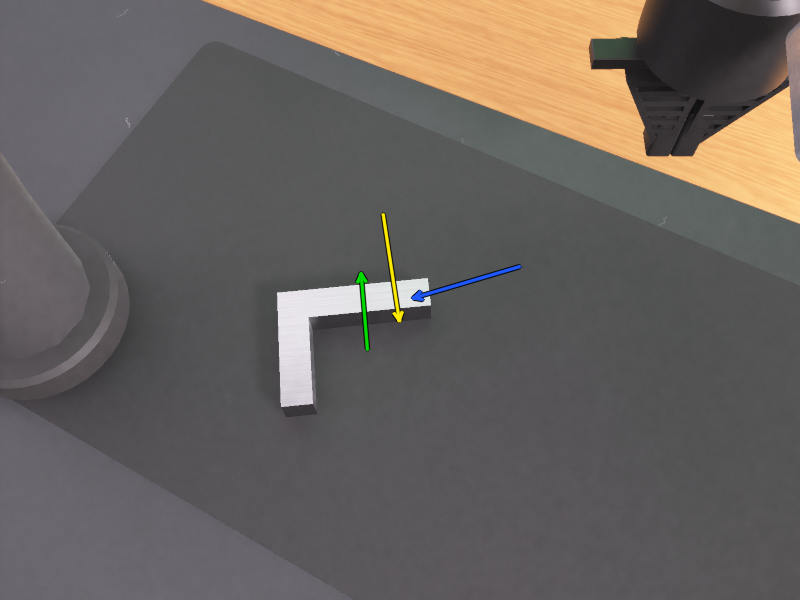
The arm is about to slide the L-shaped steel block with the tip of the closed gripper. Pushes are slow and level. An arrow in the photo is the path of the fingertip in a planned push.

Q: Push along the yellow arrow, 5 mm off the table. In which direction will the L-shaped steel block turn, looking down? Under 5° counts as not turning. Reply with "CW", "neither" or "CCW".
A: CW
